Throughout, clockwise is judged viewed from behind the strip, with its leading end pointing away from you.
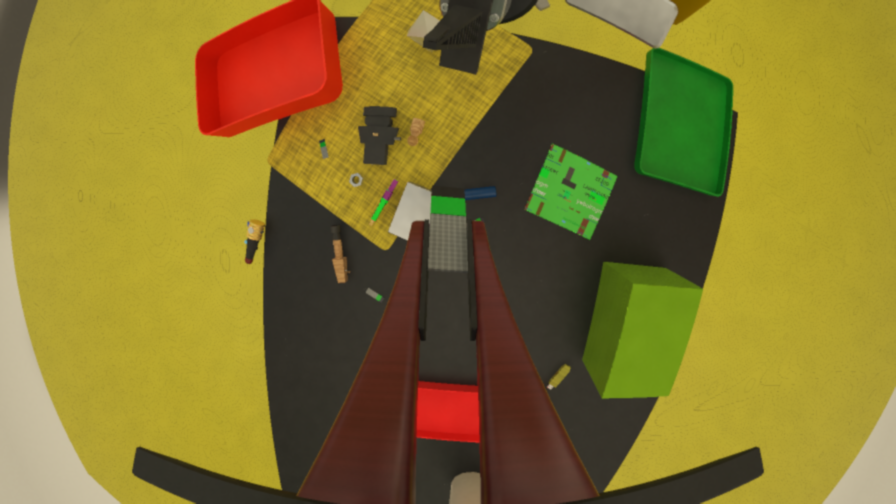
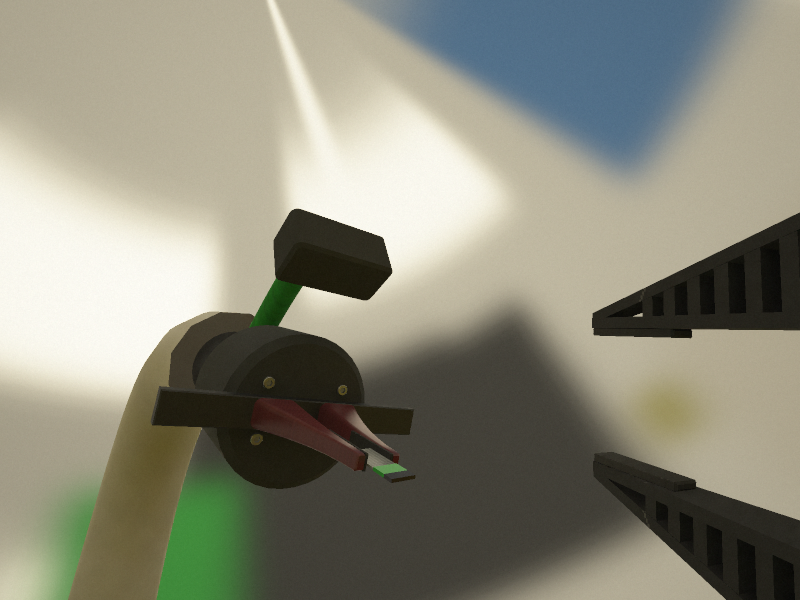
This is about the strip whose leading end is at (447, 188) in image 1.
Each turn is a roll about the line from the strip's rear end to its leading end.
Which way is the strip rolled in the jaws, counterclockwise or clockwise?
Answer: clockwise
